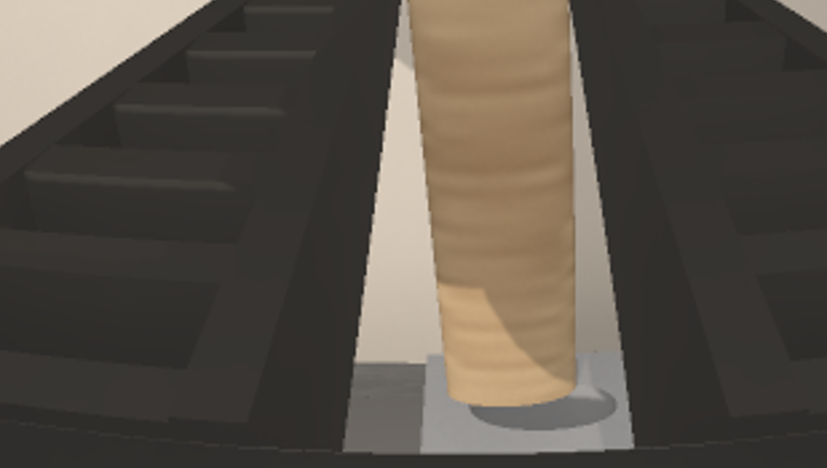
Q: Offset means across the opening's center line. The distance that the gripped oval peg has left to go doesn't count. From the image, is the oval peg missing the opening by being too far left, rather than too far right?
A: Yes
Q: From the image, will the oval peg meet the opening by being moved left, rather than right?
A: No
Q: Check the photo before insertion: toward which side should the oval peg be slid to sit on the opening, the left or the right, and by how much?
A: The right, 4.0 mm
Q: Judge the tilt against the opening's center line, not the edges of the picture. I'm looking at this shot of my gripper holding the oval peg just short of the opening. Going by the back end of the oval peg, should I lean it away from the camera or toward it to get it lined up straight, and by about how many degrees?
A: Toward the camera, 2°
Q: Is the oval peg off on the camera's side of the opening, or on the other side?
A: the other side
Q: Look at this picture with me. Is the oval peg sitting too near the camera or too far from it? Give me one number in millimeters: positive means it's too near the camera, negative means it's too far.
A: -2.1 mm
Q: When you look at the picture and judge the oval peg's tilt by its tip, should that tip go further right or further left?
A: The tip should go further left.
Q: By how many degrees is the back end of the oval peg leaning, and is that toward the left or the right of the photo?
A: 3°, toward the left.
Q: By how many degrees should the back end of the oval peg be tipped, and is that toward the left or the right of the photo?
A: 3°, toward the right.
